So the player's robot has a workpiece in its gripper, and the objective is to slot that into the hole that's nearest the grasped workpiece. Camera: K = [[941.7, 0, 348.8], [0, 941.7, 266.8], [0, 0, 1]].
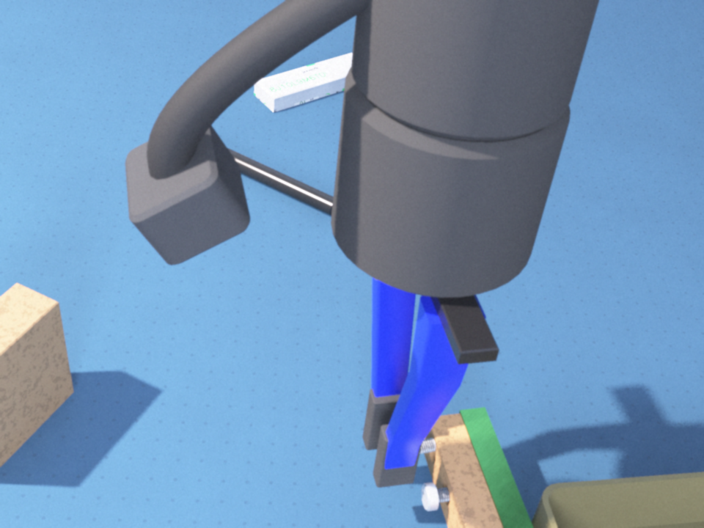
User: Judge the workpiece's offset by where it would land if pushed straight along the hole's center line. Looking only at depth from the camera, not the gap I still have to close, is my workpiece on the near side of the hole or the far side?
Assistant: It's on the near side.

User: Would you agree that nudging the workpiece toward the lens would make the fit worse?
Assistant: Yes

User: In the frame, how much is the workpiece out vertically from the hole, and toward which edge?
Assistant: 3.6 mm, toward the top edge
